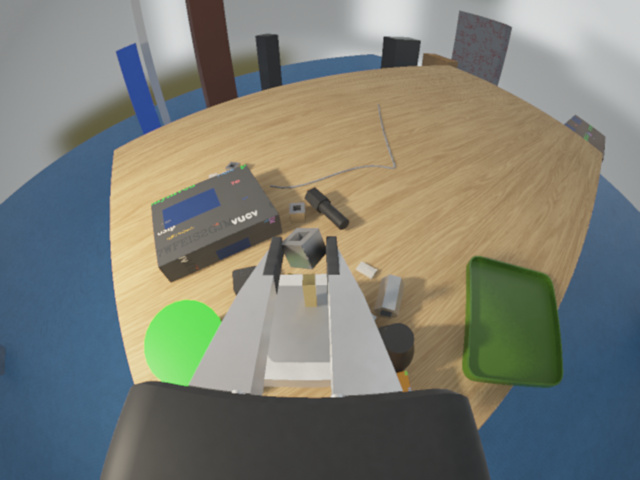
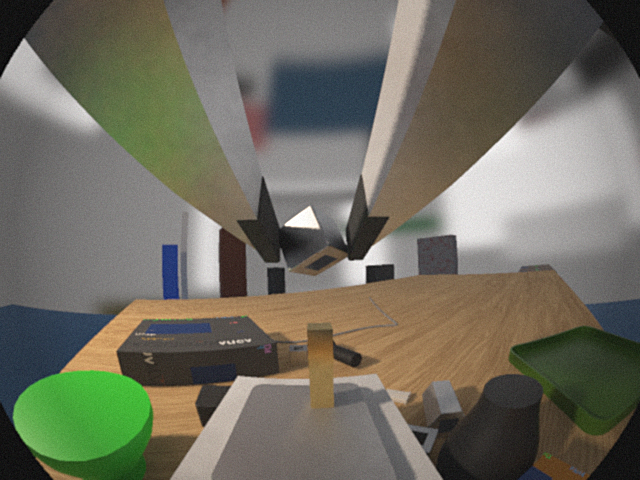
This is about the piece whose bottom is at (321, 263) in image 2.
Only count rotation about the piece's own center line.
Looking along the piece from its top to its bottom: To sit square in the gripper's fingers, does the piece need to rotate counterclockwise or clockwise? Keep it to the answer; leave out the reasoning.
counterclockwise
